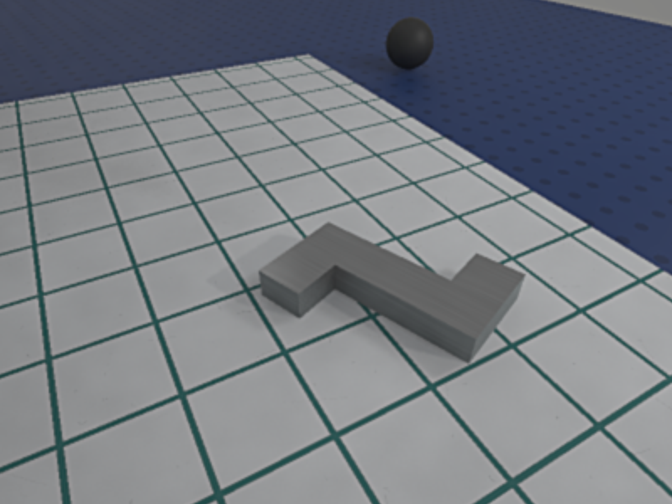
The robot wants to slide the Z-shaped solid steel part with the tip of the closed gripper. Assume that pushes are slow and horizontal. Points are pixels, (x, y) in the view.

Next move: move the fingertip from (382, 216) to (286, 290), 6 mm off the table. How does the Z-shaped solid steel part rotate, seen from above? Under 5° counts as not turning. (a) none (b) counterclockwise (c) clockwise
b
